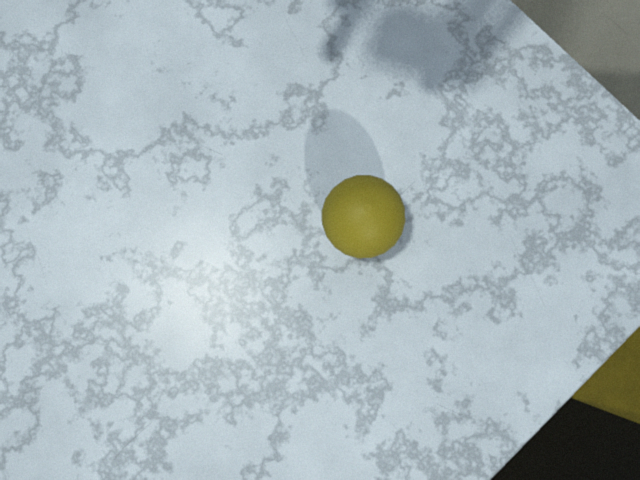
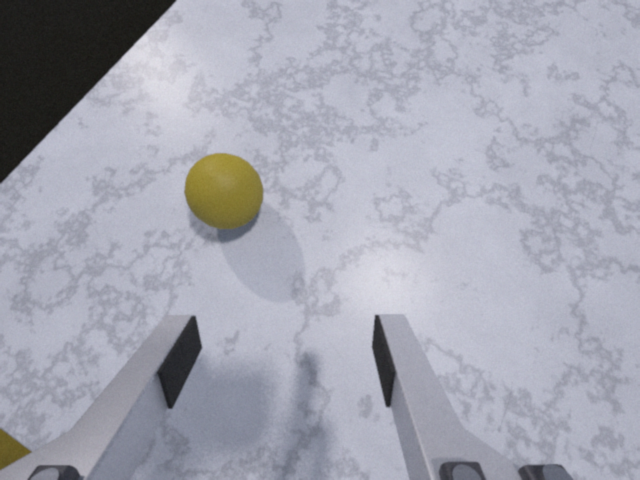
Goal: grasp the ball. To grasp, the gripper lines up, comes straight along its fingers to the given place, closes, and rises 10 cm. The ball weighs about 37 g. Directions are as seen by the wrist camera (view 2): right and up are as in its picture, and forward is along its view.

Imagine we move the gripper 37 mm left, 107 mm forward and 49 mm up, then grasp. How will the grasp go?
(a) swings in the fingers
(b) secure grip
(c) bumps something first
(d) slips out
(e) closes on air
c
